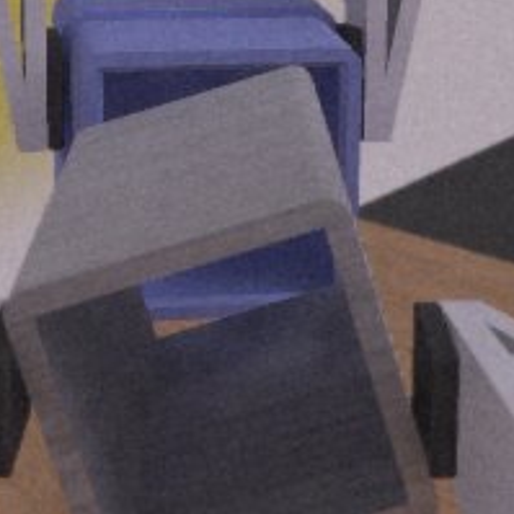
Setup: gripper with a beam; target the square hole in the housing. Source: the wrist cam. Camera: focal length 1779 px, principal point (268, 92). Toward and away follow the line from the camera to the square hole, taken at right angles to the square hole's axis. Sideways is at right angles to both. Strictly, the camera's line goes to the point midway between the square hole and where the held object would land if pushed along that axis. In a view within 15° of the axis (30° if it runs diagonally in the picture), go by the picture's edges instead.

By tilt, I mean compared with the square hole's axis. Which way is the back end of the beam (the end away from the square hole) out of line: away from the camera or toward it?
Toward it
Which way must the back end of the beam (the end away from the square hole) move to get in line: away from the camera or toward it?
Away from the camera
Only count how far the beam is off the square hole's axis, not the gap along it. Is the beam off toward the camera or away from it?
toward
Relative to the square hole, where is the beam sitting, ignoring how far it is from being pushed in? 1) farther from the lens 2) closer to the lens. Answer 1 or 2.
2
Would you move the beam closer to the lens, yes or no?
No
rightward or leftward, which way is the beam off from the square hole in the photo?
leftward
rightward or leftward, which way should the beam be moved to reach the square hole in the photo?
rightward
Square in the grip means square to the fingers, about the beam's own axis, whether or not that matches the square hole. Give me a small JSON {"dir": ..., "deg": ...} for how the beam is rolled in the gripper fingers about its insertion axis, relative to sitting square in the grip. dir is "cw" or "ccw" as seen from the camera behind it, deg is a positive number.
{"dir": "ccw", "deg": 18}
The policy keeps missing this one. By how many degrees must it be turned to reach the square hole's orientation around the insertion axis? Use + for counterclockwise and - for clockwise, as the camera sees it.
-18°
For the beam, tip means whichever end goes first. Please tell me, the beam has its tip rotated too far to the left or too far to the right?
Too far to the right.
